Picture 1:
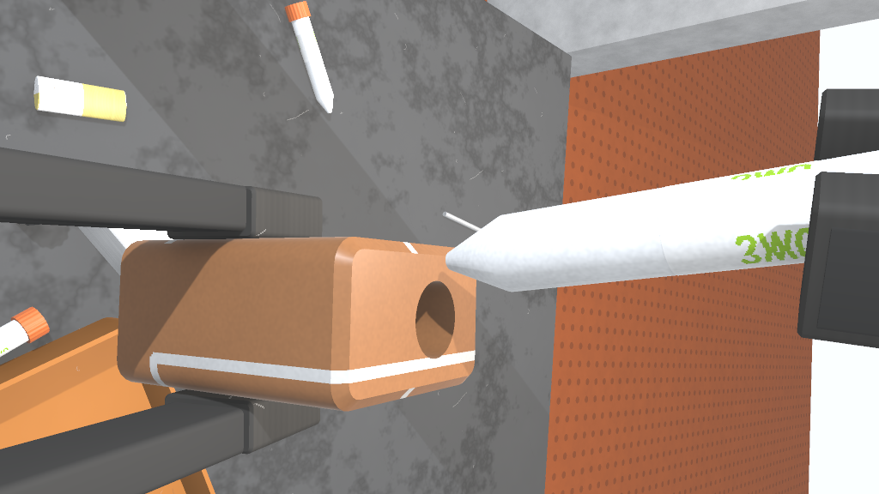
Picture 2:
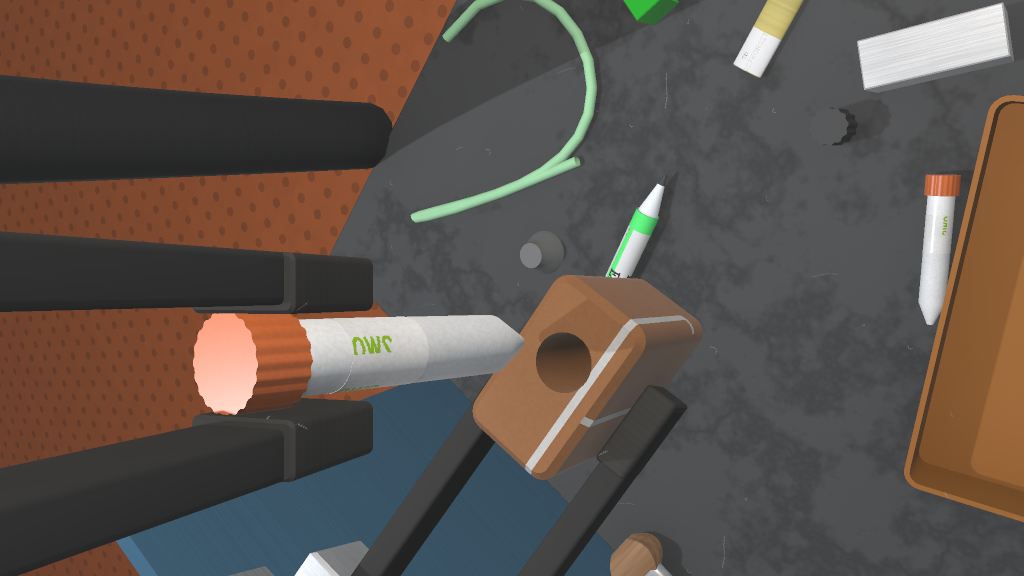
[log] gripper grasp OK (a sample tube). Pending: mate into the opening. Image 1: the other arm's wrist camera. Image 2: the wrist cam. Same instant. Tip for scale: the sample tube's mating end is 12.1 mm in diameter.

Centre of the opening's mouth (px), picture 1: (436, 319)
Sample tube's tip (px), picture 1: (450, 261)
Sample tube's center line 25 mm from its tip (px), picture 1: (593, 241)
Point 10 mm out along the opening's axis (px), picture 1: (489, 322)
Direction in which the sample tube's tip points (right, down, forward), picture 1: [-0.82, 0.12, 0.56]
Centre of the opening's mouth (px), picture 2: (563, 362)
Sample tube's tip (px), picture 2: (518, 342)
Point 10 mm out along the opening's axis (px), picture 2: (543, 366)
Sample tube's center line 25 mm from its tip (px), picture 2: (444, 347)
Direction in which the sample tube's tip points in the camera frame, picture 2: [0.58, 0.01, 0.82]
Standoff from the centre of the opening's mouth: 3.6 mm
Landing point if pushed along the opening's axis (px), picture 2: (525, 341)
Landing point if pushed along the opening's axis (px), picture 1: (432, 261)

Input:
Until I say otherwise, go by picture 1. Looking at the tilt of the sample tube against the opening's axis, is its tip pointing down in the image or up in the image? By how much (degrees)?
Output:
6° down

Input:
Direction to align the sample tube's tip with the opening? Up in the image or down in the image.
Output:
Down

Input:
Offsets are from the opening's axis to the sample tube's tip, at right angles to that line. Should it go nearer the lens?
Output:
No

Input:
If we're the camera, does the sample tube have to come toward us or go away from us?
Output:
away from us

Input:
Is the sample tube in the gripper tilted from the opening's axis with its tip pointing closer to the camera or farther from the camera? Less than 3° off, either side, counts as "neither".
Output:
Farther

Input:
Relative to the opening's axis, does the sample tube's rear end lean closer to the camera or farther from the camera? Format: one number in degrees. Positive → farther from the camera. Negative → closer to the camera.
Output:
-5

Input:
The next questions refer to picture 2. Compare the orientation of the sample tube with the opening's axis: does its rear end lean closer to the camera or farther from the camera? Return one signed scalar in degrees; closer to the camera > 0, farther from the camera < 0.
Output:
-8

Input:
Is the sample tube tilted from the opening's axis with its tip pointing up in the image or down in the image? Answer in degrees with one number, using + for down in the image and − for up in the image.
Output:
1
